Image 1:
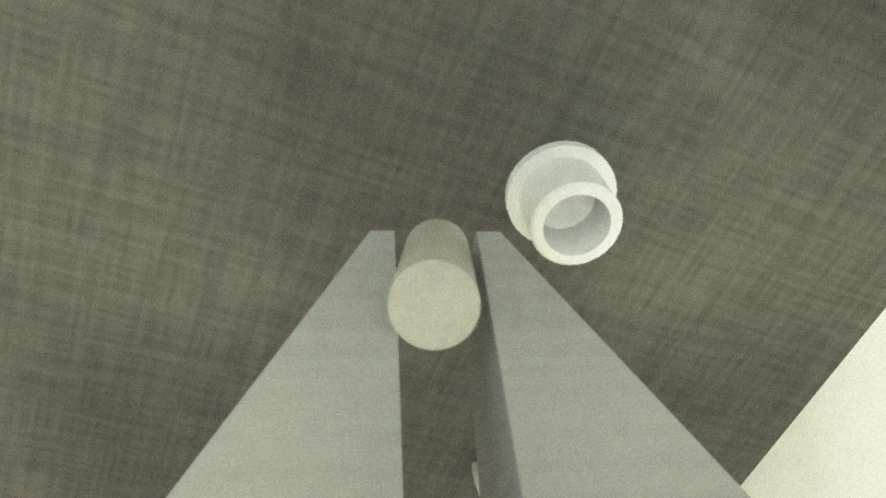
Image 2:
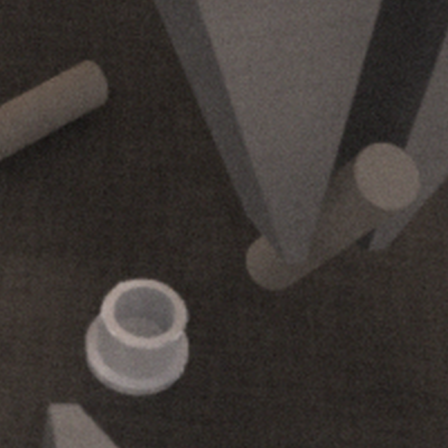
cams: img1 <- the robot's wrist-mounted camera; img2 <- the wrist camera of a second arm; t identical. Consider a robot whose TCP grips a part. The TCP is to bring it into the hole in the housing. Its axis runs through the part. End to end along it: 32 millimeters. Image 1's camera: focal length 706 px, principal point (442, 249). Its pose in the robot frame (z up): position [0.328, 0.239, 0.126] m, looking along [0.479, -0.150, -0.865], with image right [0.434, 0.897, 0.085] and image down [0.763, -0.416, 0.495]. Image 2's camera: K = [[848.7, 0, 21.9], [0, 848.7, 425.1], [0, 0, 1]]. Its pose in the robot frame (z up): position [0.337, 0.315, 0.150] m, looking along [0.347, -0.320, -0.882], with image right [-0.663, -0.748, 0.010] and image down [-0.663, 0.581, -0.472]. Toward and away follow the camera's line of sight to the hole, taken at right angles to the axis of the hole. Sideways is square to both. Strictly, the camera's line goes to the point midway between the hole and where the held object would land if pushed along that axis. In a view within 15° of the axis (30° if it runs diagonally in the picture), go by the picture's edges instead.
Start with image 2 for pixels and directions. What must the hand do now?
Swing the part's rear end 15° left and 14° to the far side, pivoting on its tip. Shift the part 18 mm left and 13 mm to the near side. Then guide it straight in.
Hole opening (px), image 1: (577, 226)
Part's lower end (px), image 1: (436, 250)
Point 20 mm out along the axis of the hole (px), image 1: (615, 297)
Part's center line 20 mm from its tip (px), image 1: (435, 279)
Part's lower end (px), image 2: (272, 263)
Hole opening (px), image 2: (144, 311)
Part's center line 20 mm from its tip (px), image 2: (336, 214)
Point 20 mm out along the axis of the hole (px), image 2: (163, 232)
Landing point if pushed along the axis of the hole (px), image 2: (264, 282)
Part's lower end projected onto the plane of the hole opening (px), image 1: (434, 233)
